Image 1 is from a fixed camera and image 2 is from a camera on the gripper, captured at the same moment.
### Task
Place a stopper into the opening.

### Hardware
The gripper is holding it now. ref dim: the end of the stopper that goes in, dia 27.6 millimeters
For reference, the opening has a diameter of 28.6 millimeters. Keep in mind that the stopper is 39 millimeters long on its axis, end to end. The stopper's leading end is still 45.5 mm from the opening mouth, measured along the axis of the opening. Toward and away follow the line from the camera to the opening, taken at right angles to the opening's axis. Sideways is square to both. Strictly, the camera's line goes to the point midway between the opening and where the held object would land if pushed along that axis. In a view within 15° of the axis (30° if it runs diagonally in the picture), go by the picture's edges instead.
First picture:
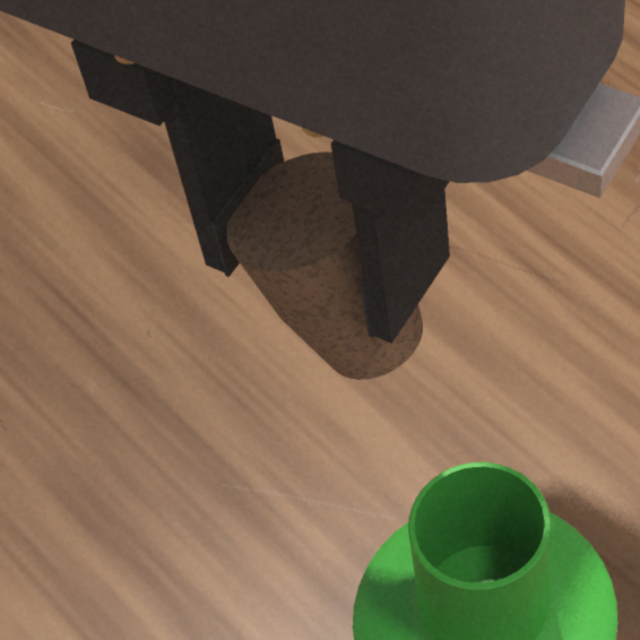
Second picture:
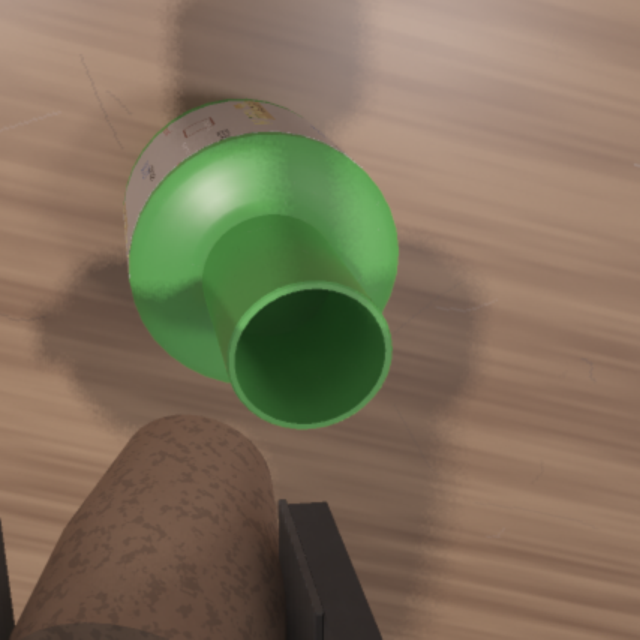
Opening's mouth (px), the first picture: (479, 523)
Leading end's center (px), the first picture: (374, 337)
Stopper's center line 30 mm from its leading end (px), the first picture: (319, 241)
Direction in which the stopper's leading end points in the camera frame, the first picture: [0.27, 0.62, 0.74]
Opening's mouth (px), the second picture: (309, 358)
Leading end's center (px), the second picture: (195, 478)
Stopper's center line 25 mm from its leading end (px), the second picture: (158, 622)
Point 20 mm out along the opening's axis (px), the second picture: (337, 413)
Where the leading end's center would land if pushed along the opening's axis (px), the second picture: (168, 333)
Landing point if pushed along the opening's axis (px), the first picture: (391, 451)

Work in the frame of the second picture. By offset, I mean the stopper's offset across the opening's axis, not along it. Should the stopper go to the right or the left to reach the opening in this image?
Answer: The right

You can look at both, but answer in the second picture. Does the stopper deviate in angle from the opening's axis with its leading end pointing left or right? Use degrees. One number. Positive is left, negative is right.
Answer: -16

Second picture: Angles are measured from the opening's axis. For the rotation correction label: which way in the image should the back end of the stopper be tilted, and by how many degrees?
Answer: Right, 16°

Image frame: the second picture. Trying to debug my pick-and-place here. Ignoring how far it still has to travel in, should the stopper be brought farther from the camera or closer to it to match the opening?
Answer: Farther

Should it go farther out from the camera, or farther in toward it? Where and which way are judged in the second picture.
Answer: Farther out from the camera, 14.1 mm.

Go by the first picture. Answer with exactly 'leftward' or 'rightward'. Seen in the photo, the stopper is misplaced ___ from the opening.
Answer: leftward

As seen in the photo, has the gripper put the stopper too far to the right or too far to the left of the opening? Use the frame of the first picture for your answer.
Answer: It has put it too far to the left.
